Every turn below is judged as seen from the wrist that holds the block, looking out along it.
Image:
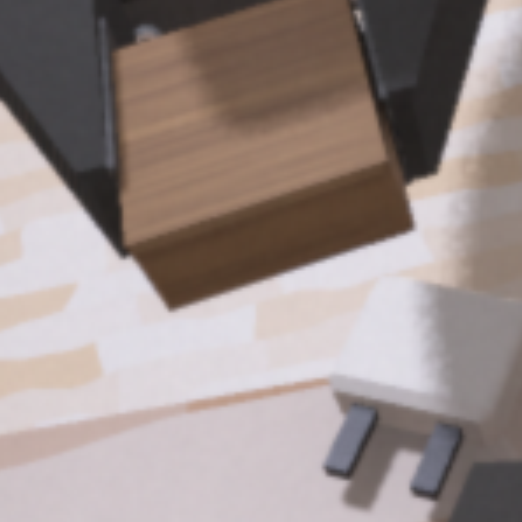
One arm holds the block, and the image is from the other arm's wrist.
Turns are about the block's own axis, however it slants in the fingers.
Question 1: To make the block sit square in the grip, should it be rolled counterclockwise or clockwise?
Counterclockwise
